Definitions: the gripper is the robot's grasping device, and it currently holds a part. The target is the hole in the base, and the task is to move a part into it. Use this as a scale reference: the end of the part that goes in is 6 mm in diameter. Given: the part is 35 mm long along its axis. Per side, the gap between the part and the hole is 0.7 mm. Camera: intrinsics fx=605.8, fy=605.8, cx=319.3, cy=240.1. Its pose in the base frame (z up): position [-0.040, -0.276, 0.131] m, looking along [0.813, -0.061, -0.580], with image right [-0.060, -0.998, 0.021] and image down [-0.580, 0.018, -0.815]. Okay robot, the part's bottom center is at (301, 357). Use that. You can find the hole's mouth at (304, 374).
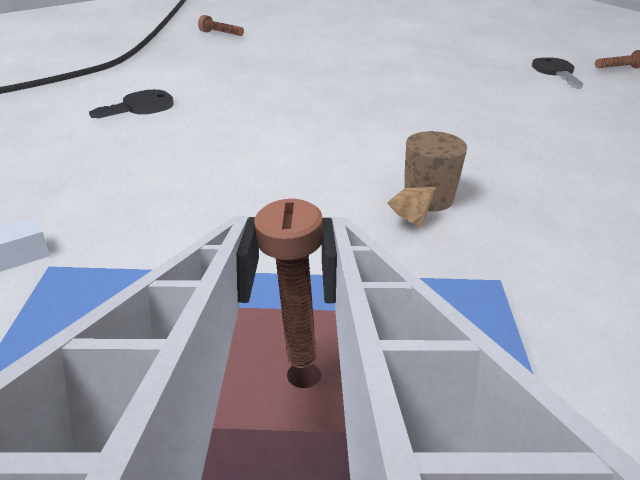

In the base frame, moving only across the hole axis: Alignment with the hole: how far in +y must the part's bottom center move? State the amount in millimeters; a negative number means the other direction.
-0.6
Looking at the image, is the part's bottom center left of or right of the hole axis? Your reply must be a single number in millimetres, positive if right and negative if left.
-0.5
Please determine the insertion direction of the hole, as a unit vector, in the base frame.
[0.00, 0.00, -1.00]
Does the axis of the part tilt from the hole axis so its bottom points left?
No
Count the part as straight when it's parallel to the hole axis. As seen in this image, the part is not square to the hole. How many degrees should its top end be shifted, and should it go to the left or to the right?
4 degrees, to the right
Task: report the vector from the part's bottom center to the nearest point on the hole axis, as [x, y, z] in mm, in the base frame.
[2.9, -0.6, 0.0]
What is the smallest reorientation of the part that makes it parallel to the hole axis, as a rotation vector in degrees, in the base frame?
[4, 1, 0]
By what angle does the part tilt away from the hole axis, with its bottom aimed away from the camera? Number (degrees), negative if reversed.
+2
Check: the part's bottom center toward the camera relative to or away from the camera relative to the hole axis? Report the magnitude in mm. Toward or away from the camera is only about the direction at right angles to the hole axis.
2.9 mm toward
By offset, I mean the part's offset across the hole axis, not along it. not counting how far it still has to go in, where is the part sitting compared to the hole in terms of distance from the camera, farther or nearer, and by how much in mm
nearer, 2.9 mm
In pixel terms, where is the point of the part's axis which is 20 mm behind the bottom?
(294, 282)
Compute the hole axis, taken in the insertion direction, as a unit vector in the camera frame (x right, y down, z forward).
[-0.02, 0.81, 0.58]
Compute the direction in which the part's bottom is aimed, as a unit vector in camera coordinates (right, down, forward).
[0.05, 0.80, 0.60]
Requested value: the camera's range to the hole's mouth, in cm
13.2 cm
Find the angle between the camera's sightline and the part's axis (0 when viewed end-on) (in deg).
42
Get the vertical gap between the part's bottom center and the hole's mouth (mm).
8.3
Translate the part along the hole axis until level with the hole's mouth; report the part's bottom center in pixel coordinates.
(301, 385)
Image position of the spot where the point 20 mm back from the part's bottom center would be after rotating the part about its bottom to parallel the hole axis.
(302, 280)
